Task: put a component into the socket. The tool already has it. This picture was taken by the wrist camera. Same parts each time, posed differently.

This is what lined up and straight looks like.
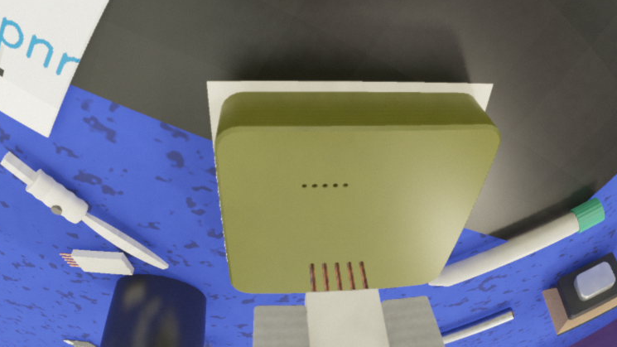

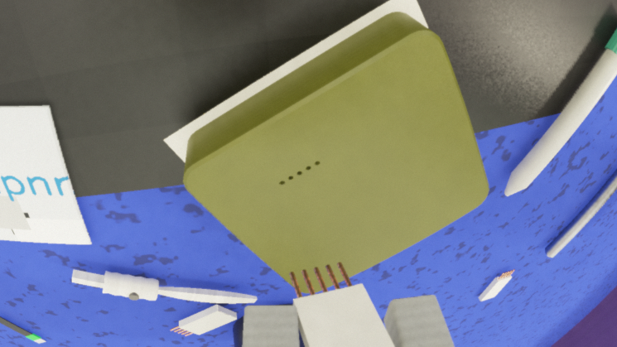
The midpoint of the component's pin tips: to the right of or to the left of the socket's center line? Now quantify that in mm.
left, 2 mm
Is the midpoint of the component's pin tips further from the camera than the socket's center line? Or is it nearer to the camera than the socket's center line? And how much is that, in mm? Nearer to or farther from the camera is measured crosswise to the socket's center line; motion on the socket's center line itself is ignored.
further, 3 mm
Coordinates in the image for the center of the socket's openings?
(299, 173)
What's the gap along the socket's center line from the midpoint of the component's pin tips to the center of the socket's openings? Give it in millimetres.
27 mm

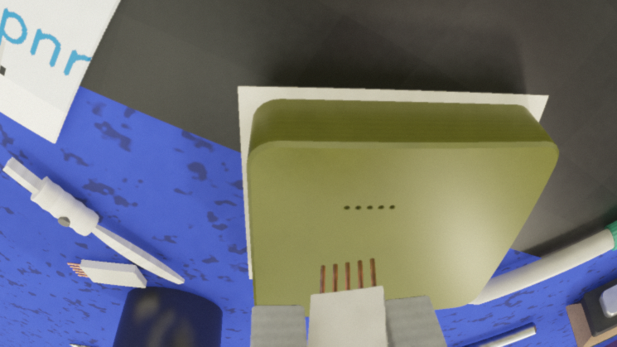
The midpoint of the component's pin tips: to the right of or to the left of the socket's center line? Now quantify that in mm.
left, 6 mm
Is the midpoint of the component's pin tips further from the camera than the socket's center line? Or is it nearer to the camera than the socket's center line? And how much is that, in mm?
further, 3 mm
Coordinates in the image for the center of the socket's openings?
(369, 207)
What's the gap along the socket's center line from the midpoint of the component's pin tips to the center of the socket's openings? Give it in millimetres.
11 mm

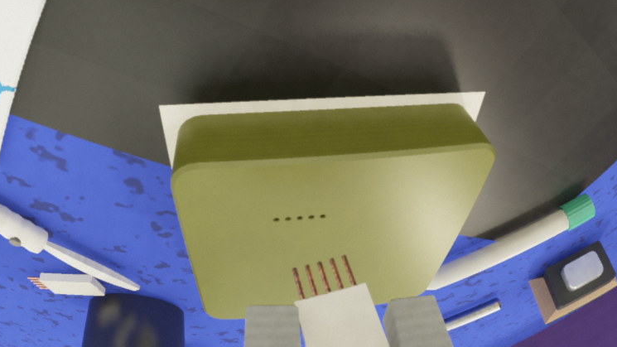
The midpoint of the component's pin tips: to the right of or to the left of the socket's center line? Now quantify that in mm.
right, 2 mm
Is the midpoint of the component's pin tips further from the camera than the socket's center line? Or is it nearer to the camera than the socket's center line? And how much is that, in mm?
0 mm
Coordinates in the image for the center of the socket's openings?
(299, 218)
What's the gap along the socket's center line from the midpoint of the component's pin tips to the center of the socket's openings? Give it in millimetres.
12 mm

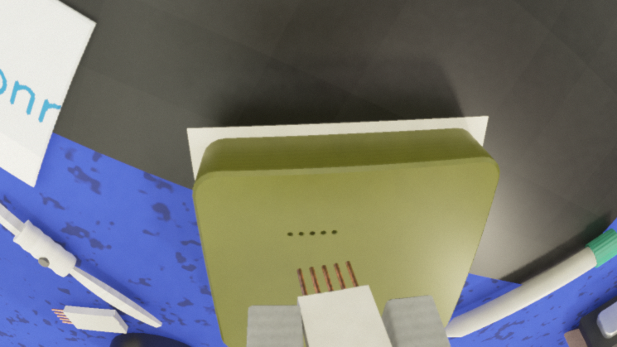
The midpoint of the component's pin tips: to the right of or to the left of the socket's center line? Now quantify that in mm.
right, 1 mm
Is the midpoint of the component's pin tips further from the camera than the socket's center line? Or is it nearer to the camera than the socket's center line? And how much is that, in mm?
nearer, 1 mm
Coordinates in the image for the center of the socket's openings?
(312, 233)
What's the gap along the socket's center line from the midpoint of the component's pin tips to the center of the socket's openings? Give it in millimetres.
12 mm

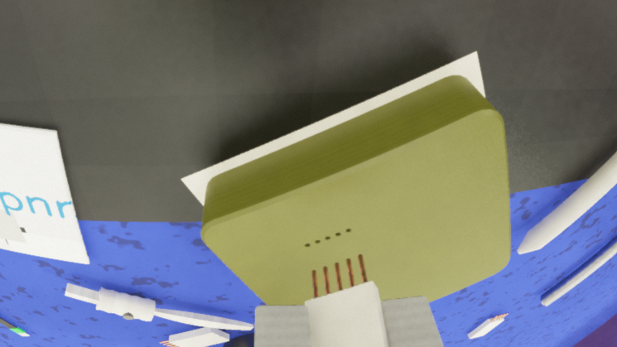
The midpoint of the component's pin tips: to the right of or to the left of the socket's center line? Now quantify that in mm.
right, 1 mm
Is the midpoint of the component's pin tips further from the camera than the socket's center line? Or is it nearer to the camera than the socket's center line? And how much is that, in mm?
nearer, 5 mm
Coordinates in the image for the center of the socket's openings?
(327, 238)
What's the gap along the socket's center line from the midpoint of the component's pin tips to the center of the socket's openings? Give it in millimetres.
11 mm

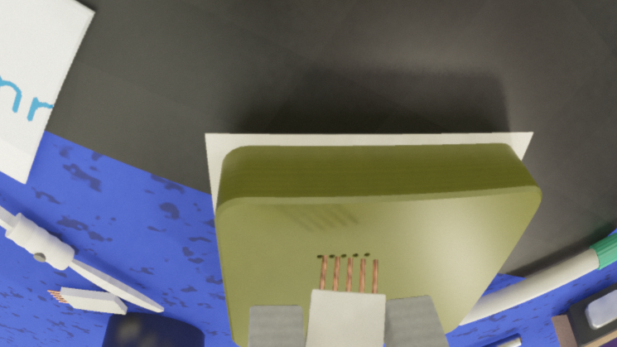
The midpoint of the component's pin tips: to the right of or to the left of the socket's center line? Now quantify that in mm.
right, 1 mm
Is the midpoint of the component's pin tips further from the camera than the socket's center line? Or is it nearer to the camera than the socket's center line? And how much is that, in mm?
nearer, 4 mm
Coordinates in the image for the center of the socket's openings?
(343, 256)
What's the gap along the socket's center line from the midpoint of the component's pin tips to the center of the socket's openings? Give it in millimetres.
4 mm

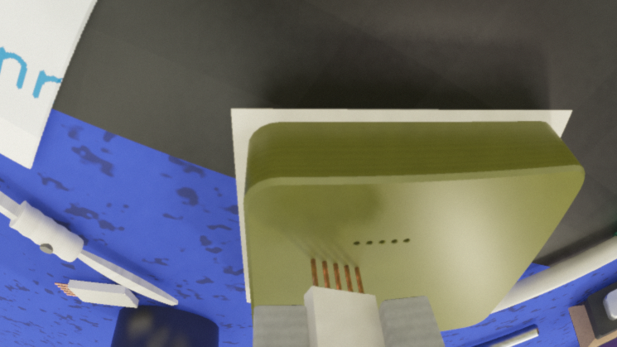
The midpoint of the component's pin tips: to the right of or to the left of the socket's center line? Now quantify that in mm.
left, 10 mm
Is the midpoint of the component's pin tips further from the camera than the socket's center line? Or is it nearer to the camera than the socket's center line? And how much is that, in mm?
further, 4 mm
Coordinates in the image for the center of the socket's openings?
(382, 242)
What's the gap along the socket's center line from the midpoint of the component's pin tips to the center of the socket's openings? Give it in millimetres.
0 mm
